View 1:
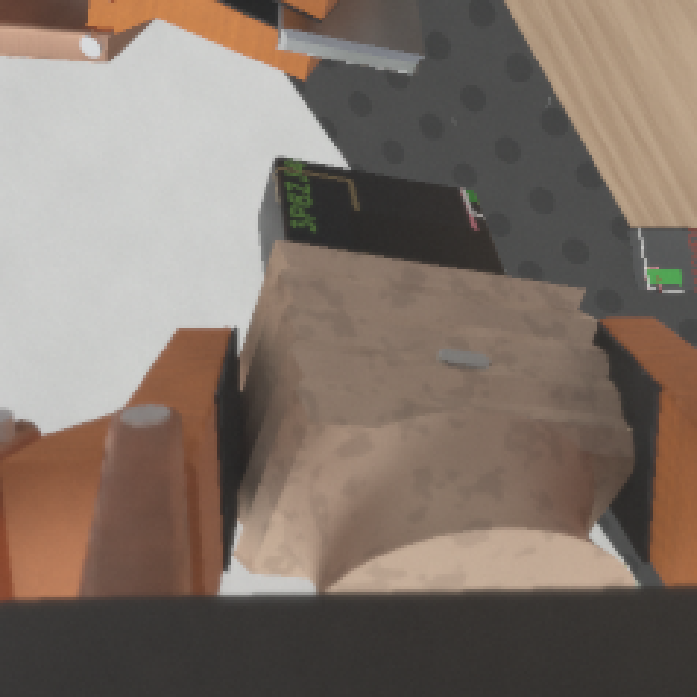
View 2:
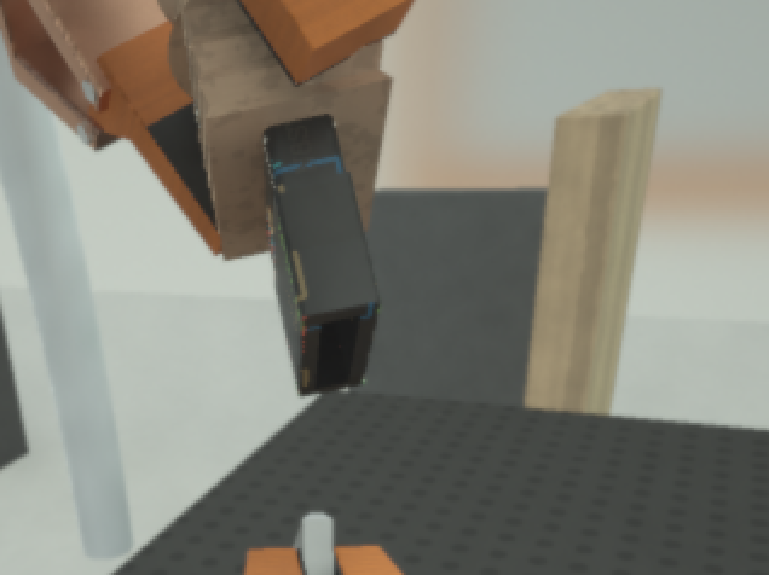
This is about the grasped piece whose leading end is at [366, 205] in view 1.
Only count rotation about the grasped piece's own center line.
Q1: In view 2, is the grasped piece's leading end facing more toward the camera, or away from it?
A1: toward

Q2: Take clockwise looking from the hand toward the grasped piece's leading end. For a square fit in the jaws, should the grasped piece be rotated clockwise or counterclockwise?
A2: counterclockwise

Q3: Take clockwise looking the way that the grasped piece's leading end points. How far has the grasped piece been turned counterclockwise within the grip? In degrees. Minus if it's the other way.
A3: -17
